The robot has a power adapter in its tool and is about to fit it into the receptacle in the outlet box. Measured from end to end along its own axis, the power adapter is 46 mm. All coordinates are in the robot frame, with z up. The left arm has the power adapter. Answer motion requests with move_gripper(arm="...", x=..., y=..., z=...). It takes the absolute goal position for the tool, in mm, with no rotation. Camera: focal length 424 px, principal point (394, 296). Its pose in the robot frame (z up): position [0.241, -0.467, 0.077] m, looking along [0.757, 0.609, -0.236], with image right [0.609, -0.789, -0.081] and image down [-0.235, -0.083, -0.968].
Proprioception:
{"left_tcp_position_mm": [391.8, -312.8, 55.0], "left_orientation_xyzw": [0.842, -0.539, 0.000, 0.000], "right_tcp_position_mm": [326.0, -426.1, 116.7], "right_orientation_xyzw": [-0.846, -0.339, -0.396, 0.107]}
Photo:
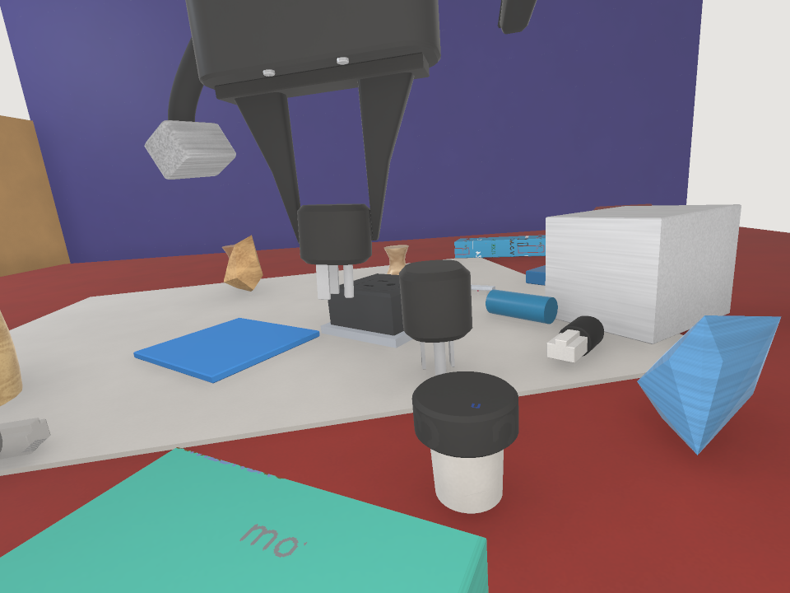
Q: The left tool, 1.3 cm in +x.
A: move_gripper(arm="left", x=404.8, y=-312.8, z=55.0)
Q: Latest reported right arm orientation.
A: [-0.846, -0.339, -0.396, 0.107]
